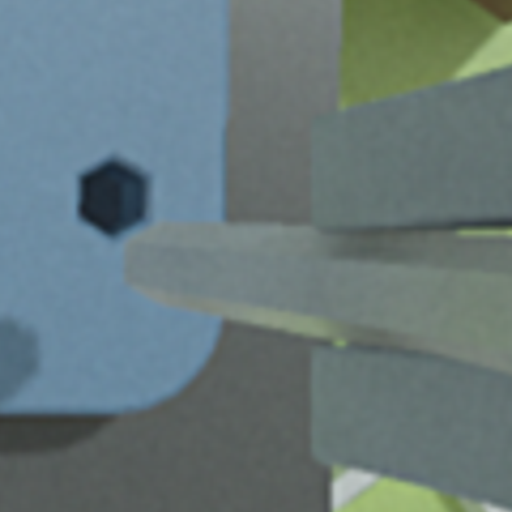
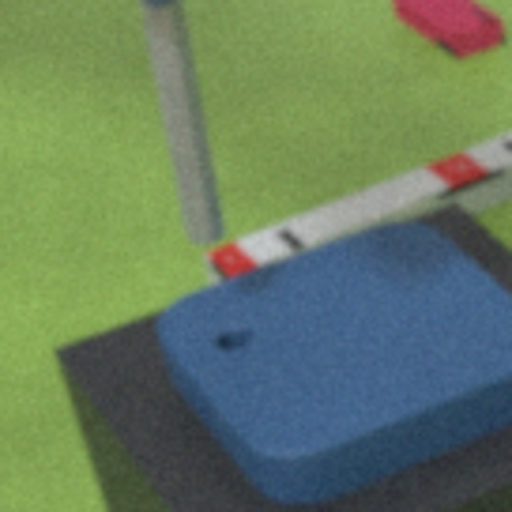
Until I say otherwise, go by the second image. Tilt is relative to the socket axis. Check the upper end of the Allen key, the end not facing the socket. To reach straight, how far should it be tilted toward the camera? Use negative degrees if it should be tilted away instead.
3°
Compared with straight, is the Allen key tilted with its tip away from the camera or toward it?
It's tilted with its tip toward the camera.
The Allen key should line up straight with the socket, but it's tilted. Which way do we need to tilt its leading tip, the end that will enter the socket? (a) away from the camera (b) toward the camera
a
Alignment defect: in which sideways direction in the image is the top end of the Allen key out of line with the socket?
Right
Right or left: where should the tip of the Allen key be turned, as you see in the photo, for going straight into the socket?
right
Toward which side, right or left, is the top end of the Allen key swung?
right
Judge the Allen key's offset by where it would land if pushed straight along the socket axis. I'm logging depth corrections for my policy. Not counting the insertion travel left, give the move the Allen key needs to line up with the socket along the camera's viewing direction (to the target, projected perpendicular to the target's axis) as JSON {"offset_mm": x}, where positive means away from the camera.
{"offset_mm": -5}
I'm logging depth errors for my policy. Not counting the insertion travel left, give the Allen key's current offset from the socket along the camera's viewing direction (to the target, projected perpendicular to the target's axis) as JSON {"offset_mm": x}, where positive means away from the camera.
{"offset_mm": 5}
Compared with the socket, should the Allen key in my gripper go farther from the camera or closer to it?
It should go closer to the camera.
